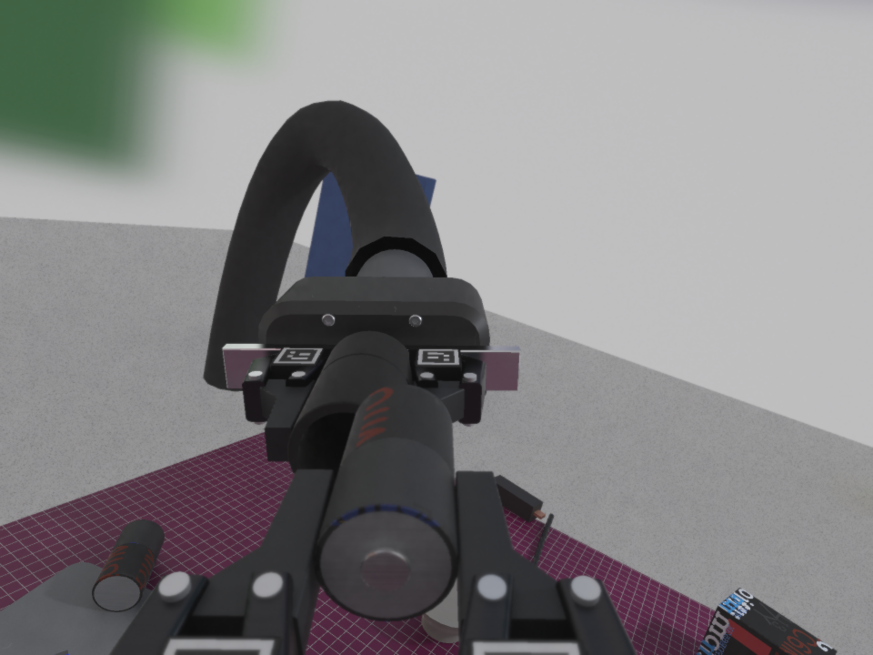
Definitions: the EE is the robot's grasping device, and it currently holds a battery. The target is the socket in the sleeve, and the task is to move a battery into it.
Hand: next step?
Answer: Move the battery 13.6 mm left and 18.0 mm away from the camera. Then push it straight in.
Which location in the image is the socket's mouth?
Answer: [346, 455]
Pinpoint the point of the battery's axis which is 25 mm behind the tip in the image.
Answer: [396, 484]
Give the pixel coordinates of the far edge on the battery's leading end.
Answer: [393, 470]
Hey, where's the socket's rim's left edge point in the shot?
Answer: [298, 446]
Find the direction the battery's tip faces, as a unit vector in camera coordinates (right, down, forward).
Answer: [0.01, -0.32, 0.95]
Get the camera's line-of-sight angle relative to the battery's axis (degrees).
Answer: 29
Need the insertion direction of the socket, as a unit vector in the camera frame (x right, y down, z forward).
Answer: [0.01, -0.32, 0.95]
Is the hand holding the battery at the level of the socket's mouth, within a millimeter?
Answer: no
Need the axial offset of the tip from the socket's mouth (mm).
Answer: 10.4
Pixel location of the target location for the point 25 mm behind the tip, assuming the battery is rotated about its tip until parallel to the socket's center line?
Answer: [396, 484]
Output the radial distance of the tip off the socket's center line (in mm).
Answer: 22.5
